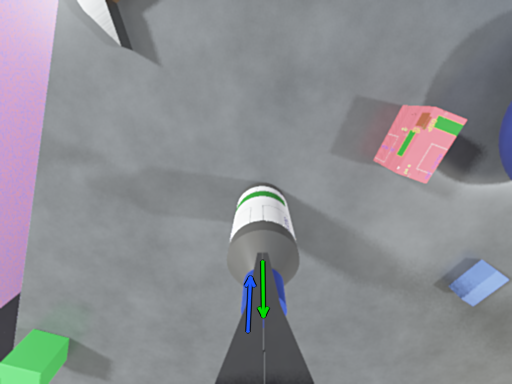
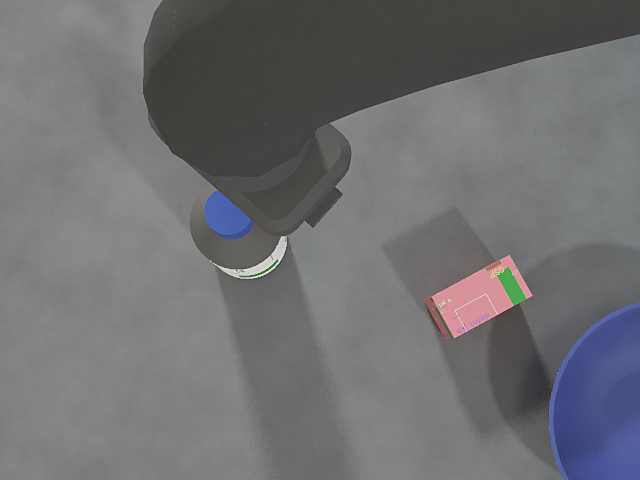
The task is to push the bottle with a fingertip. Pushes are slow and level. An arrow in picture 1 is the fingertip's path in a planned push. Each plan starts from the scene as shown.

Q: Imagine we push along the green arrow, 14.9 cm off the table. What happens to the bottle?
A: It starts to tip over.

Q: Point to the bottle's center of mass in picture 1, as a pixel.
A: [262, 232]

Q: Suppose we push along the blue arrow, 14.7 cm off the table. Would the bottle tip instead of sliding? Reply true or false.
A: true
